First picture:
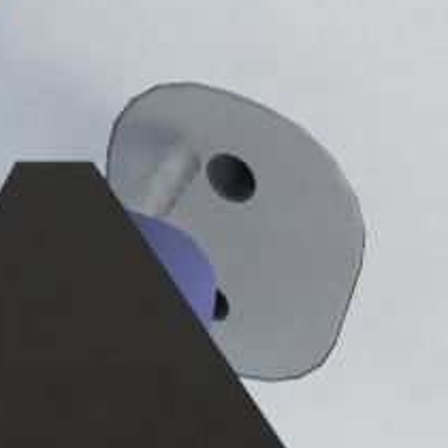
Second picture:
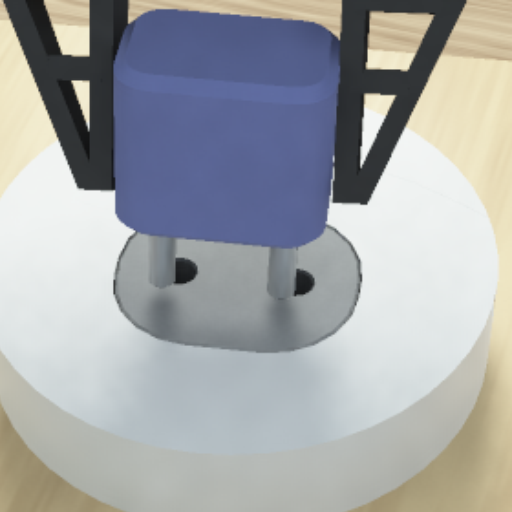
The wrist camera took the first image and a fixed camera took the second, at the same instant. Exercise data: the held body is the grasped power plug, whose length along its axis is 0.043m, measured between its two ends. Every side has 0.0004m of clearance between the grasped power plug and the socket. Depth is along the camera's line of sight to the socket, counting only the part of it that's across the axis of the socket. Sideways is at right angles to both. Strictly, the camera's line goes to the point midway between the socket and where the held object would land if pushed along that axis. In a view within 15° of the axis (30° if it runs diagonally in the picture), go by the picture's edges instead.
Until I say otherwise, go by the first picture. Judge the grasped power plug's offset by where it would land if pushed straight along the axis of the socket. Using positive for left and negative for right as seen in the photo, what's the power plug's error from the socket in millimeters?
+4.9 mm
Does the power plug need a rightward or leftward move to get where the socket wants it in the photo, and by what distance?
Rightward, 4.9 mm
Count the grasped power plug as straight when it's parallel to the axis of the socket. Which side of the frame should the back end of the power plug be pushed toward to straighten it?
Left
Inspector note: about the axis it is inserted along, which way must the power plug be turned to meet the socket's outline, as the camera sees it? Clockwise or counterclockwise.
clockwise
